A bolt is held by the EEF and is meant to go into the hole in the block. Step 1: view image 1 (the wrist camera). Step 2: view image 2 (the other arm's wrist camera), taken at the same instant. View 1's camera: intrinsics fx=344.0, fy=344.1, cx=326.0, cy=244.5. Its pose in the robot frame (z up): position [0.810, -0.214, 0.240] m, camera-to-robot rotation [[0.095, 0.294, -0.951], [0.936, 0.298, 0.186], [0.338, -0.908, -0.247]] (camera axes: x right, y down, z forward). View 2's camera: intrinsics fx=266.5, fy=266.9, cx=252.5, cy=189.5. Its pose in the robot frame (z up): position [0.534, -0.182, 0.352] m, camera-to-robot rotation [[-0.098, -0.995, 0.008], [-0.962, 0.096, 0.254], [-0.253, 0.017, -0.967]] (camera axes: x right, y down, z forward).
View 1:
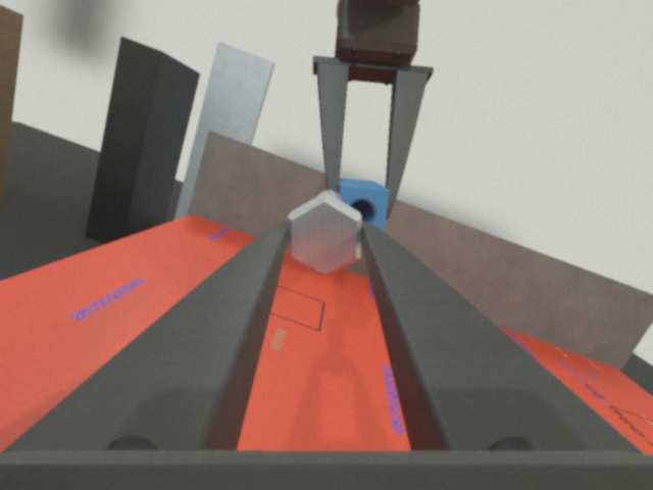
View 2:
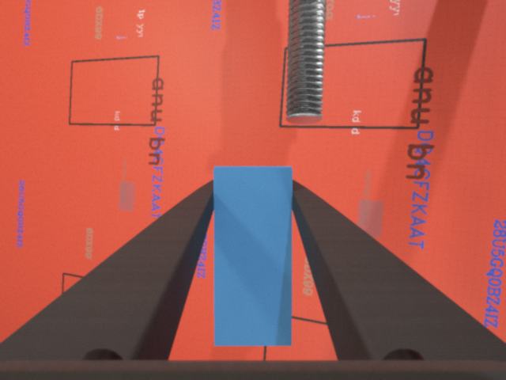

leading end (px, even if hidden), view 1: [328, 203]
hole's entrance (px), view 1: [361, 214]
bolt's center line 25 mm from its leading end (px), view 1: [328, 209]
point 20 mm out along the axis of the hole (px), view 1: [363, 218]
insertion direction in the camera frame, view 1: [0.00, -0.26, 0.97]
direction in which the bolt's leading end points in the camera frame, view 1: [0.03, -0.26, 0.97]
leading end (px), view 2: [303, 120]
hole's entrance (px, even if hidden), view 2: [253, 168]
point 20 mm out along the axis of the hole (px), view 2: [253, 133]
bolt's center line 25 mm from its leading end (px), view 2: [305, 72]
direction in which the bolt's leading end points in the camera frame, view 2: [-0.03, 1.00, 0.02]
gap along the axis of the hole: 25.1 mm
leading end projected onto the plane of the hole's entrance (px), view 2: [303, 167]
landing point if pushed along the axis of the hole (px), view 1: [328, 199]
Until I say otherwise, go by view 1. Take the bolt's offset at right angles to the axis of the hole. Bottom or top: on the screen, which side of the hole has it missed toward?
top
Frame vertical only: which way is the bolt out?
Toward the top
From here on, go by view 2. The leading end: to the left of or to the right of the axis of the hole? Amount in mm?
27.3 mm right
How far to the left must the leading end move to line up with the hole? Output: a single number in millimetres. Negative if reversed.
27.3
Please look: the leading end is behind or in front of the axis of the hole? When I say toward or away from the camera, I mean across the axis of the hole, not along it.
in front
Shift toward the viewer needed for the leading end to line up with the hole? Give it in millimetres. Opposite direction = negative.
-6.9
